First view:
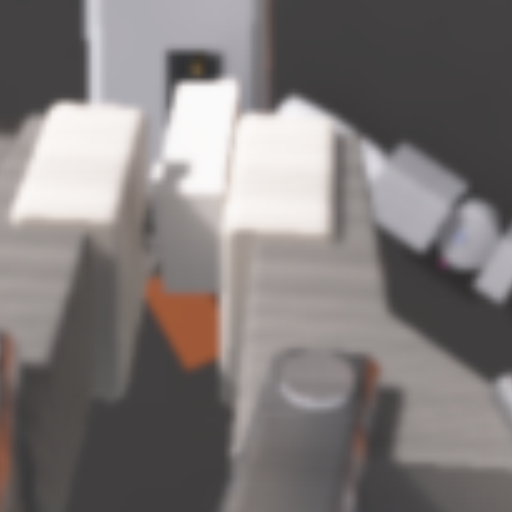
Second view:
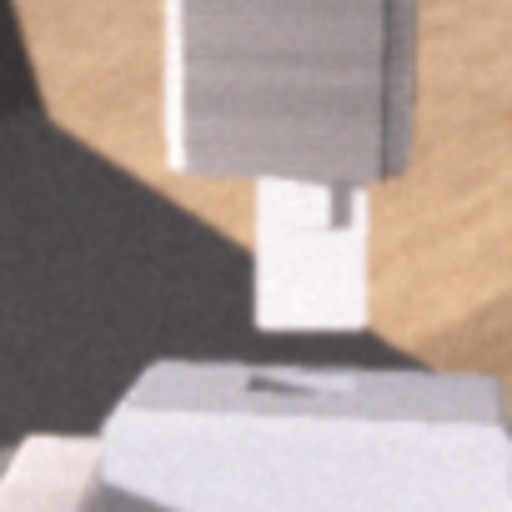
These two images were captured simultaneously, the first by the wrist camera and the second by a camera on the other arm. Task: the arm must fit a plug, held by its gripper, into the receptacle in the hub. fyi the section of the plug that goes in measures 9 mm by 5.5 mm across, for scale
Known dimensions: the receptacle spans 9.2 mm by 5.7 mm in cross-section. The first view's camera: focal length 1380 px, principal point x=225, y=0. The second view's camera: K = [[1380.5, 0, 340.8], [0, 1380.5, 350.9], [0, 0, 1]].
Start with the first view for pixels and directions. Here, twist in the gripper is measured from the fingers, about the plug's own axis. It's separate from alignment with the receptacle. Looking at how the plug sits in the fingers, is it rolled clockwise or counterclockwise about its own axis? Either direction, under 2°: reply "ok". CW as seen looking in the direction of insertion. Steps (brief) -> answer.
Across its leading end, its midline runs from x=185, y=123 to x=241, y=121
Square in the fingers, that would run from x=184, y=120 to x=241, y=123
So it's rolled about 6° counterclockwise
Answer: Counterclockwise
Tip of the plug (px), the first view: x=213, y=122
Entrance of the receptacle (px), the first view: x=195, y=90
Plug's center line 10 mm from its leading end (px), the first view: x=203, y=179
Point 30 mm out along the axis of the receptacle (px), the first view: x=159, y=275
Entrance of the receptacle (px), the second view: x=300, y=384
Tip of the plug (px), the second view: x=309, y=322
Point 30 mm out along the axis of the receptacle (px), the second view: x=306, y=31
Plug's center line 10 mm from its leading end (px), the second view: x=311, y=208
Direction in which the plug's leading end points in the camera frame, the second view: [-0.02, 0.97, 0.26]
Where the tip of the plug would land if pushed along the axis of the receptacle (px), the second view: x=308, y=377
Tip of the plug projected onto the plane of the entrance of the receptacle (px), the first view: x=217, y=96
